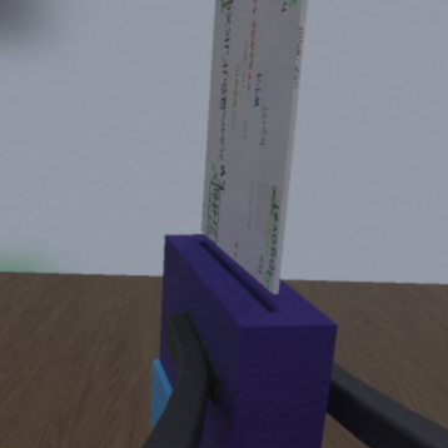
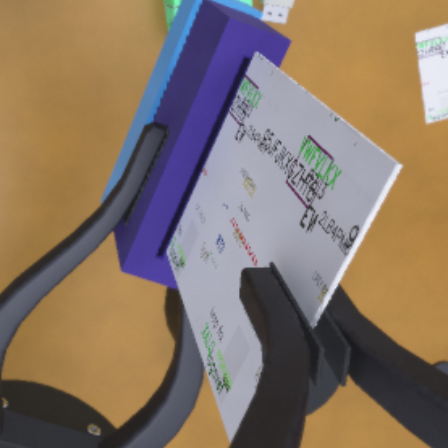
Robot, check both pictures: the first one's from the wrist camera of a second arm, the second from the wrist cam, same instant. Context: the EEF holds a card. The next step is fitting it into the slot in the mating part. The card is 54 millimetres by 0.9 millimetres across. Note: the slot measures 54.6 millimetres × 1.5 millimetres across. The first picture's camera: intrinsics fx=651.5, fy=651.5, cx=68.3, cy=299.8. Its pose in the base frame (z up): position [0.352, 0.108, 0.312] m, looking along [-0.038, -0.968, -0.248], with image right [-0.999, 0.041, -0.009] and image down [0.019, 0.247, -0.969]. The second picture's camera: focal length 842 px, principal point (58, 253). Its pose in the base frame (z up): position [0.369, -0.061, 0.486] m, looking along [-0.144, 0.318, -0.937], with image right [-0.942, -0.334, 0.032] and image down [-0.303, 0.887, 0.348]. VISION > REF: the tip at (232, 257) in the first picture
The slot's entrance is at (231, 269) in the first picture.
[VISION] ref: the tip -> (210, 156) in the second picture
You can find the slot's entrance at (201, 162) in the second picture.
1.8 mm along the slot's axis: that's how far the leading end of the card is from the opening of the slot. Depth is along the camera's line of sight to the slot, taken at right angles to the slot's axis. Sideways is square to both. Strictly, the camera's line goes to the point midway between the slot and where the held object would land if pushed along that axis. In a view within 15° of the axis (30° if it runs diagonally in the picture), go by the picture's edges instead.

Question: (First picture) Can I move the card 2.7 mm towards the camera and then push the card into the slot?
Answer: Yes. It's already straight, so go ahead.

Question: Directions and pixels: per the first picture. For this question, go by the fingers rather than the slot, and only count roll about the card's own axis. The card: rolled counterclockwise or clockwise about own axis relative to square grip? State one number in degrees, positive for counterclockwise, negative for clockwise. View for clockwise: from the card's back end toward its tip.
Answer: -21
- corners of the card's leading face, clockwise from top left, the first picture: (202, 233), (206, 233), (275, 292), (270, 292)
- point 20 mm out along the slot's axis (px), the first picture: (238, 174)
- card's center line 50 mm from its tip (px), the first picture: (252, 5)
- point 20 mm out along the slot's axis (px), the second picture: (216, 190)
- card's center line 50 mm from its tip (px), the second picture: (257, 234)
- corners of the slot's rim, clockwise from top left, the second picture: (243, 60), (249, 62), (163, 255), (157, 253)
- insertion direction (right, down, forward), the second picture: [-0.01, -0.41, 0.91]
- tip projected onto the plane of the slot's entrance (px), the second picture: (208, 154)
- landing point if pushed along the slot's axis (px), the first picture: (232, 266)
